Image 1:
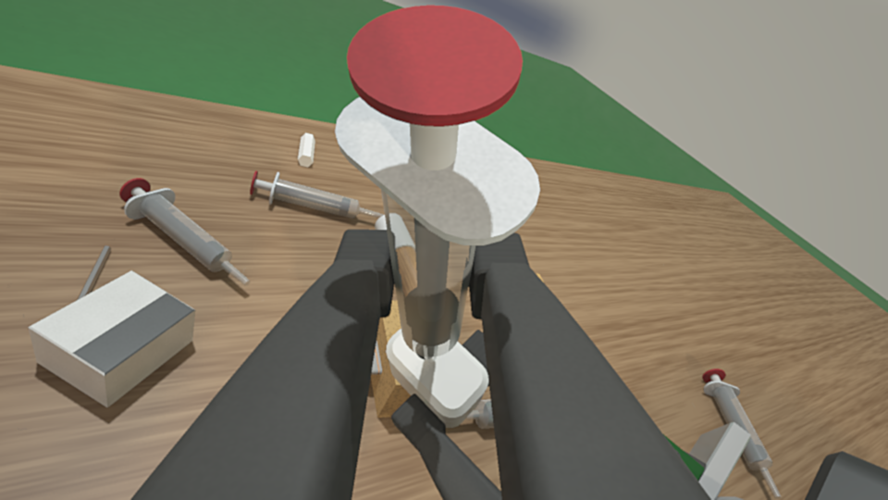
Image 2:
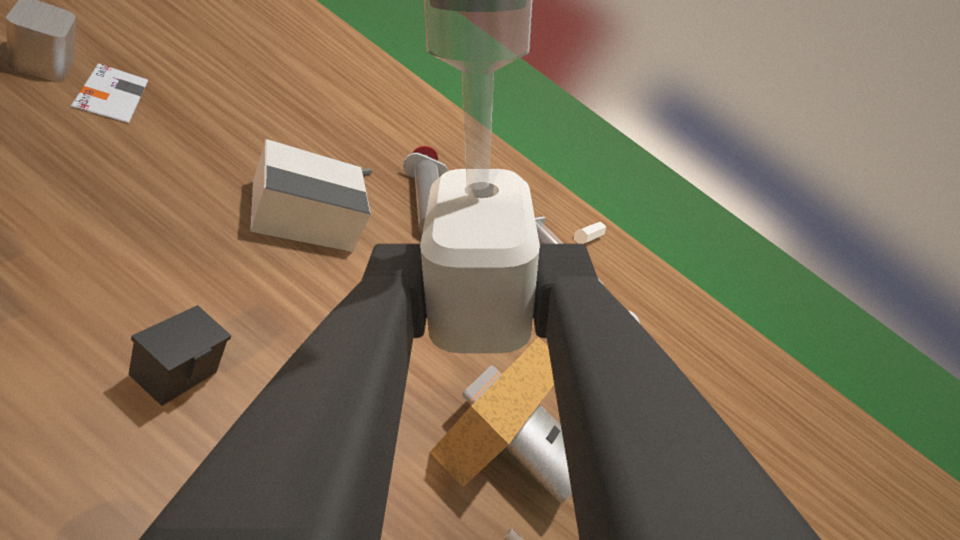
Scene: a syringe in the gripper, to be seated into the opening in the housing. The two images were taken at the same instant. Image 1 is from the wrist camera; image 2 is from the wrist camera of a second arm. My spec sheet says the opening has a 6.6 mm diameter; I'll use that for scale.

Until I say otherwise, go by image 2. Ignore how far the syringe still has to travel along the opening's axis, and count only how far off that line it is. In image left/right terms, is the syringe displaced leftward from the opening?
Yes

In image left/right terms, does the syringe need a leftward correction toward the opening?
No

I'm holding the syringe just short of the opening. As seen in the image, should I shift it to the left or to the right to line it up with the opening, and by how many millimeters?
To the right, 0.8 mm

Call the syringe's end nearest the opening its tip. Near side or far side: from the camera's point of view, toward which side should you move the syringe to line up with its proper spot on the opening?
Far side

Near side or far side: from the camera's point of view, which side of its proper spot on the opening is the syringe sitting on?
Near side

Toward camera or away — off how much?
3.0 mm toward the camera.
